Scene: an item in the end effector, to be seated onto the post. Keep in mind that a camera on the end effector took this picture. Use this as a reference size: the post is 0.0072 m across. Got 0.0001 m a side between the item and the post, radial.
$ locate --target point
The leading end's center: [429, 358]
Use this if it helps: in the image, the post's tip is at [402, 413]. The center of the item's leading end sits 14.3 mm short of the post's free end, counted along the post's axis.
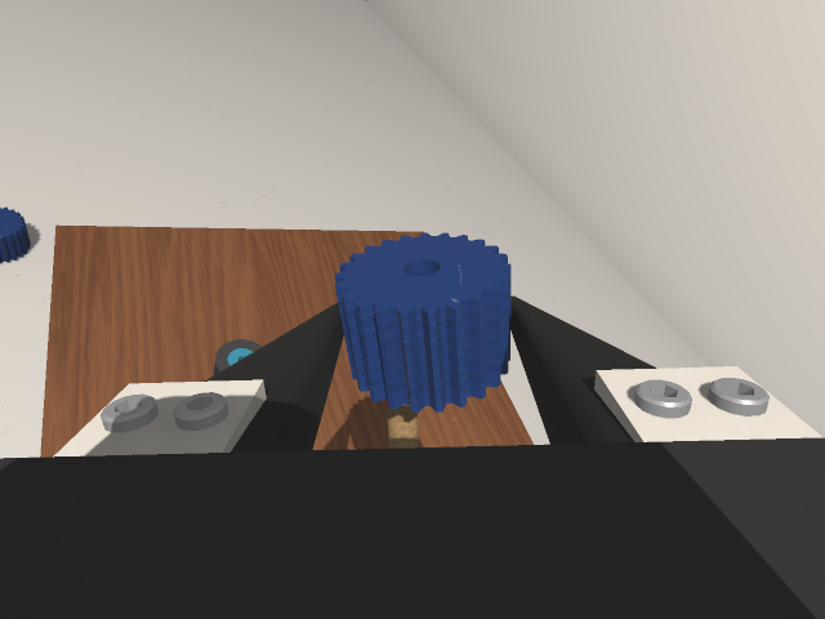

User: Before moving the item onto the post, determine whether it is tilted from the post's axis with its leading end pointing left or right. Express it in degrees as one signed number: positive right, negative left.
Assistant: 3.0
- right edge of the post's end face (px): [417, 413]
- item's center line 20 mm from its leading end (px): [422, 279]
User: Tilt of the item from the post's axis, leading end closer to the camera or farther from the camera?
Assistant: farther
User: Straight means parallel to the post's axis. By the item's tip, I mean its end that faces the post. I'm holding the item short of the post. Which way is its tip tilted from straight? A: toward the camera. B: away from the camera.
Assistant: B
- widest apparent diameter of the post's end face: 31 px
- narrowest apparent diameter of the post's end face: 17 px
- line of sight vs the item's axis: 53.6°
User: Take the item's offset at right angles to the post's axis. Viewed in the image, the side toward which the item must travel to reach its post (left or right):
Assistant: Left
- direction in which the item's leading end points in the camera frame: [0.09, 0.85, 0.51]
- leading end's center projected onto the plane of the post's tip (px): [431, 413]
